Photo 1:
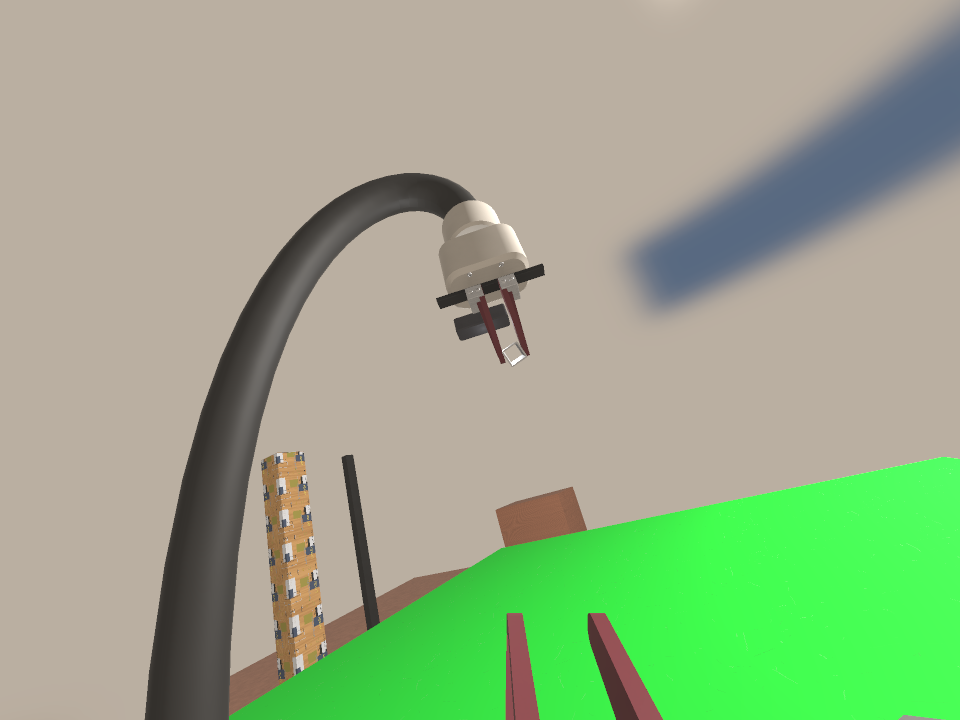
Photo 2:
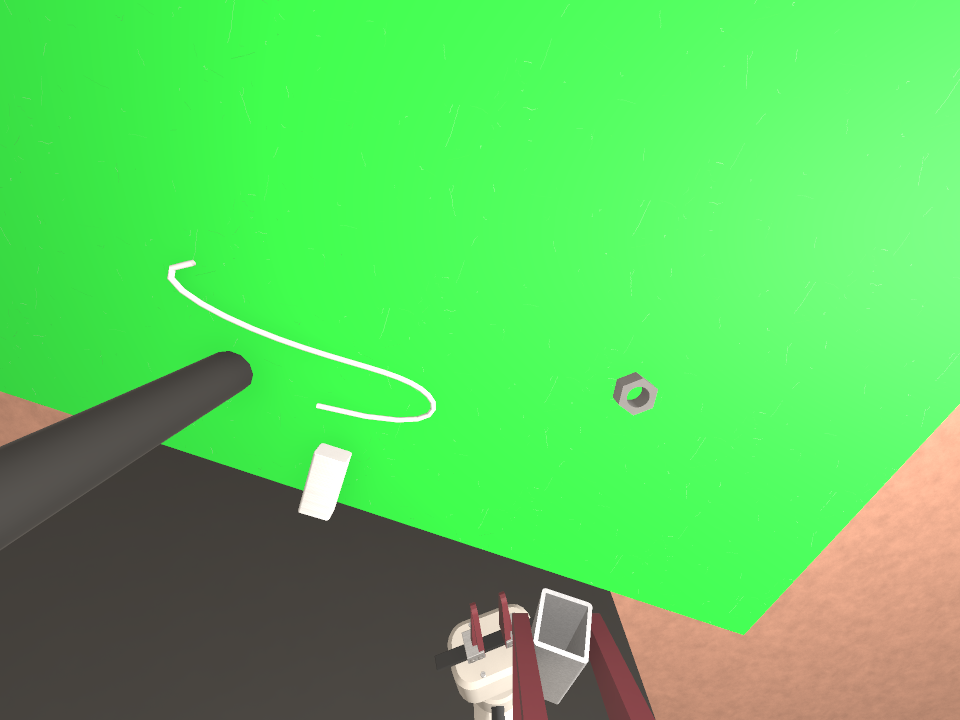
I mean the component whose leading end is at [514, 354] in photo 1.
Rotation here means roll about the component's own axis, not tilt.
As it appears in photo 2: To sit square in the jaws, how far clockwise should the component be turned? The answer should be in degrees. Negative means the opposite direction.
-17.2
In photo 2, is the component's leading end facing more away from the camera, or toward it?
away
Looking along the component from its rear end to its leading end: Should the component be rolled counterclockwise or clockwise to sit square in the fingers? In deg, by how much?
counterclockwise, 17.2°
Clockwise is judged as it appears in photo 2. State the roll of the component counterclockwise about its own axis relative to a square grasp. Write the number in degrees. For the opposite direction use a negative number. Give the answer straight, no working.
-17.2
